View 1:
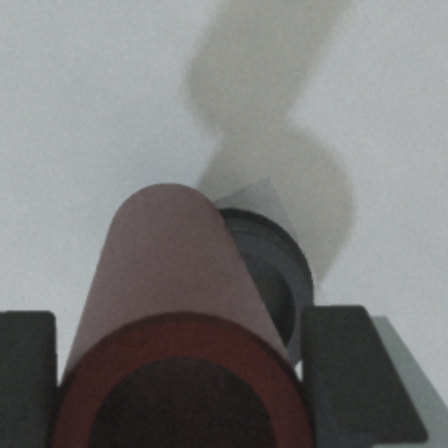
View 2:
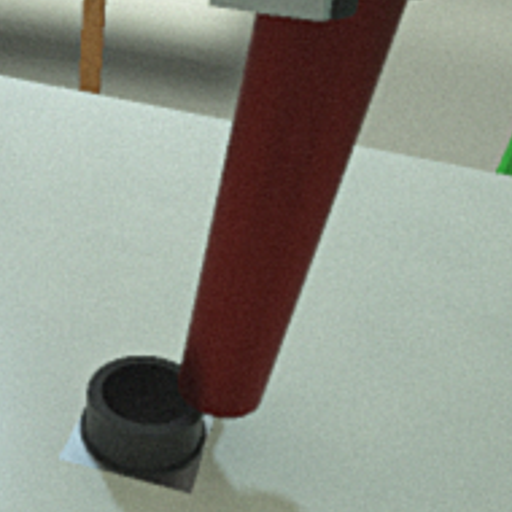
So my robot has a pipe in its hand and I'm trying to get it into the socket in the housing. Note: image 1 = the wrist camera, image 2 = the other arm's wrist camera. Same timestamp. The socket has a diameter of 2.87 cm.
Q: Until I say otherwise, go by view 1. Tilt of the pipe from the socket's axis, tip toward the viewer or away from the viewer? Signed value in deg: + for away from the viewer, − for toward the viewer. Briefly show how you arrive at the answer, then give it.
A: Tip at (167, 244)
50 mm back along its center line: (171, 297)
If it were straight, that would be at (165, 314)
The difference has a component of 16.7 px toward the viewer
At about 5.99 px/mm, that's 16.7 / 5.99 = 2.8 mm
Its rear end leans asin(2.8 / 50) = 3° that way, so its tip points away from the viewer
=> 3
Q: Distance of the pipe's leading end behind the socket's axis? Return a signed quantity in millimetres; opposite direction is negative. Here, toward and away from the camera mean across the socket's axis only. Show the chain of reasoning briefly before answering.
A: View 1: tip at (167, 244), socket at (232, 314)
View 2: tip at (220, 386), socket at (147, 392)
Let g be the gap along the axis, d the offset away from view 1's camera, and s the offset to the right in view 1
s ≈ -12.7 mm
In view 1 it looks -17.1 mm out along the axis: 0.3 g + 0.95 d + 0.09 s = -17.1
In view 2 it looks 4.3 mm out along the axis: 0.75 g + 0.33 d - 0.57 s = 4.3
Solving: g = 4.0 mm, d = -18.1 mm
=> -18.1
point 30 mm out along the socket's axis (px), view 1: (242, 362)
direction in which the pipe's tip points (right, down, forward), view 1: [-0.02, 0.08, 1.00]
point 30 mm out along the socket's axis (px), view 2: (156, 311)
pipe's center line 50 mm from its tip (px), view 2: (261, 244)
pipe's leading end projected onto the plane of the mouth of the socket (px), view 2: (217, 396)
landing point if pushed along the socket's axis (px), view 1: (167, 239)
